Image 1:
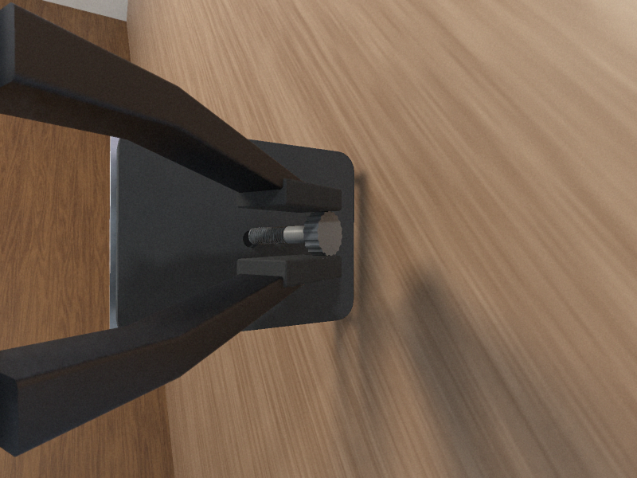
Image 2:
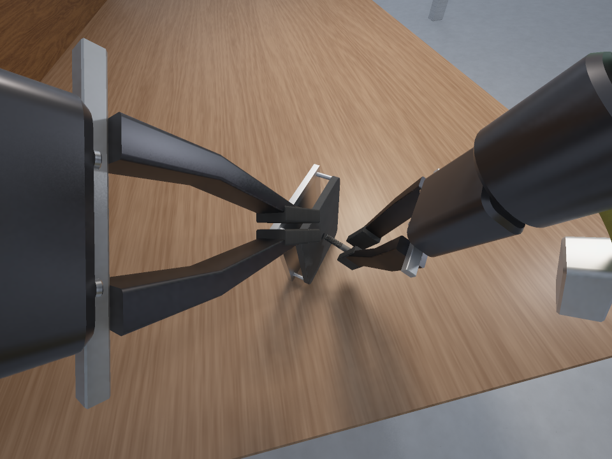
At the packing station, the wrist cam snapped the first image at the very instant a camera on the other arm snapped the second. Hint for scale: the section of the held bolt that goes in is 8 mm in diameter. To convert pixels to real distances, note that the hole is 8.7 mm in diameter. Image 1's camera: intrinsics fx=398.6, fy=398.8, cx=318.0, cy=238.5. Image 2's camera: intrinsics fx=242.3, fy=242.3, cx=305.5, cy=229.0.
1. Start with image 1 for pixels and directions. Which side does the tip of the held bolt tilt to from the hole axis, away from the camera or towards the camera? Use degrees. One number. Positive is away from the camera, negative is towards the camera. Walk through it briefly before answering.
If it were straight, the held bolt would be seen about 21° from end-on
It's seen about 46° from end-on
Its rear end leans 46 - 21 = 25° away from the camera, so its tip points towards the camera
Answer: -25

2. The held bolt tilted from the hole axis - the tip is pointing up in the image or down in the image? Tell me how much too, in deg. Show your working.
Tip at [253, 236]
30 mm back along its center line: [303, 234]
If it were straight, that would be at [279, 235]
The difference has a component of 1.3 px up in the image
At about 2.34 px/mm, that's 1.3 / 2.34 = 0.6 mm
Its rear end leans asin(0.6 / 30) = 1° that way, so its tip points down in the image
Answer: Down, 1°

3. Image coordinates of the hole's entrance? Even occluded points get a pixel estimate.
[251, 238]

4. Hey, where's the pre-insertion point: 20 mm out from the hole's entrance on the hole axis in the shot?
[267, 239]

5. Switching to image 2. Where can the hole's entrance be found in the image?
[322, 236]

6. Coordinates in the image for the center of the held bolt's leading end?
[325, 236]

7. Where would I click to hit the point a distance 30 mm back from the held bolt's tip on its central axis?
[346, 249]

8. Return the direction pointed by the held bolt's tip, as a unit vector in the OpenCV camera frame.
[-0.85, -0.52, -0.08]

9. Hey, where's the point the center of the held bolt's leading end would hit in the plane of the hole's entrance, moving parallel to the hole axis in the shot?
[323, 235]

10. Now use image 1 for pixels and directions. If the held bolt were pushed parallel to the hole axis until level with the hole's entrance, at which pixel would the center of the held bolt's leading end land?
[251, 236]

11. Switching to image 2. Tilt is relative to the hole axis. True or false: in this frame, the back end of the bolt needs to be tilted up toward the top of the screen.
True

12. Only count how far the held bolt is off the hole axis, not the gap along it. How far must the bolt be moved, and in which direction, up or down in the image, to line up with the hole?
1.2 mm down

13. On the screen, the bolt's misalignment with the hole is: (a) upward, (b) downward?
(a) upward
